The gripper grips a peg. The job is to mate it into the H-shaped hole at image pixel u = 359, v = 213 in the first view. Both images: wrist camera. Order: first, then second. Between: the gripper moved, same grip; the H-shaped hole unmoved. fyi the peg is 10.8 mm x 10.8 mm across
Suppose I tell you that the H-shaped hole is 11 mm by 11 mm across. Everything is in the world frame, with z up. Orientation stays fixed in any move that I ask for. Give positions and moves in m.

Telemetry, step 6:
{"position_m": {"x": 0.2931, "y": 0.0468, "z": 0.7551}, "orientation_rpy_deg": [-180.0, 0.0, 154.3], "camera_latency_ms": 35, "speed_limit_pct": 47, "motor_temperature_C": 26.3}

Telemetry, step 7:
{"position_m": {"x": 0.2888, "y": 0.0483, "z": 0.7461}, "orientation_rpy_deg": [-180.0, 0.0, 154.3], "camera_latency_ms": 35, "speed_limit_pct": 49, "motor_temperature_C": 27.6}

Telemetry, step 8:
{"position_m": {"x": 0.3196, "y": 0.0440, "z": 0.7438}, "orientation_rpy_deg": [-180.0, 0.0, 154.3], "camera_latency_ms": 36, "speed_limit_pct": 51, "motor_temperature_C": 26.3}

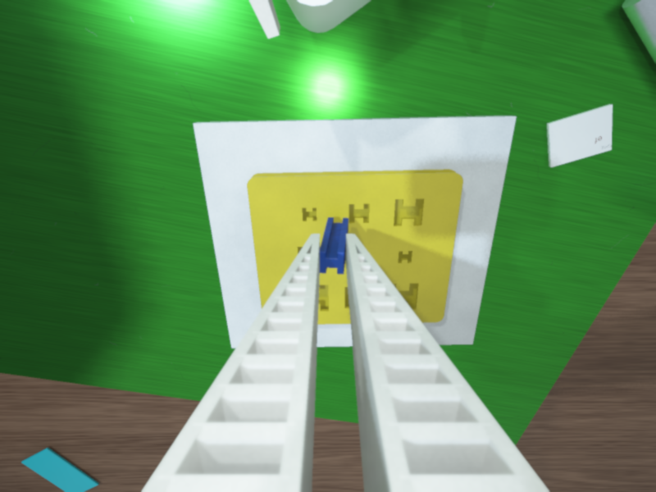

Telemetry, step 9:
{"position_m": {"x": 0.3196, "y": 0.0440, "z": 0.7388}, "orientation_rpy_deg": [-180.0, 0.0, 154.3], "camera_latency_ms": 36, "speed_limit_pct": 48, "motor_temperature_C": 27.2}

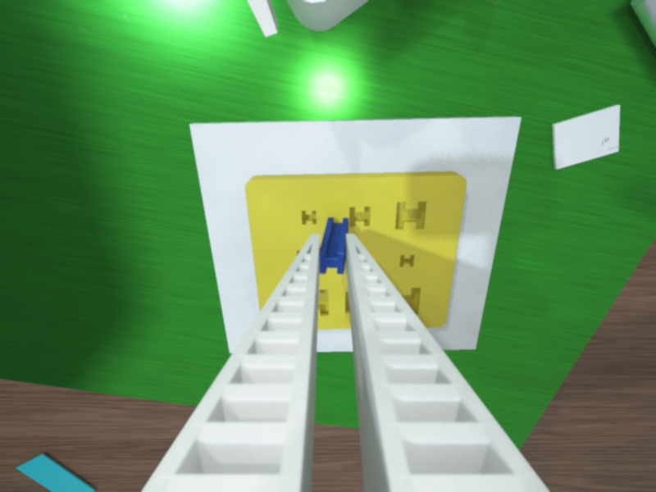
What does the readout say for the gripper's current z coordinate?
0.7388 m
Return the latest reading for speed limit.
48%
